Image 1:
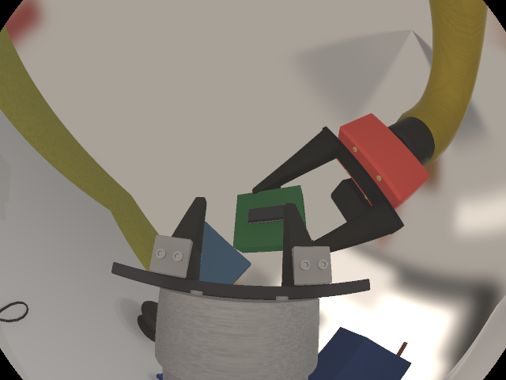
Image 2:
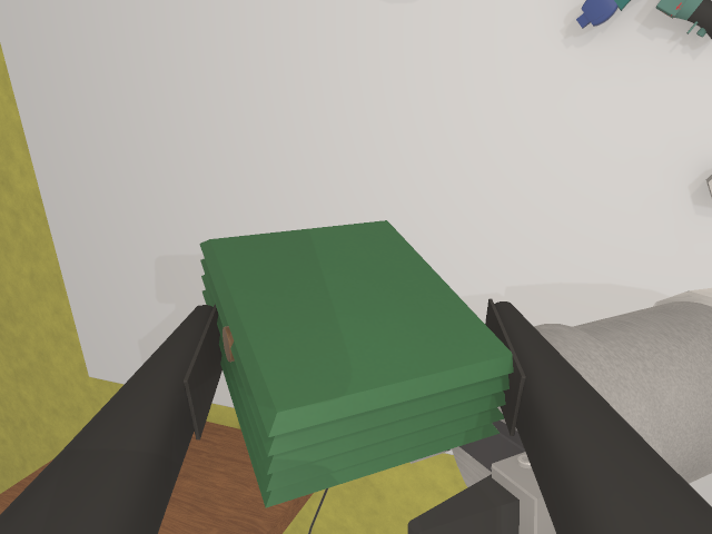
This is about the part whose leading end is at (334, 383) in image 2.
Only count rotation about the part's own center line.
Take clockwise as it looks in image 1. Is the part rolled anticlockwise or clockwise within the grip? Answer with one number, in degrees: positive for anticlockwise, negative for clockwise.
-23.2

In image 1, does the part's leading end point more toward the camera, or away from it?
Toward

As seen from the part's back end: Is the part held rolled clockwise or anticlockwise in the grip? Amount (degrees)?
23.2° anticlockwise
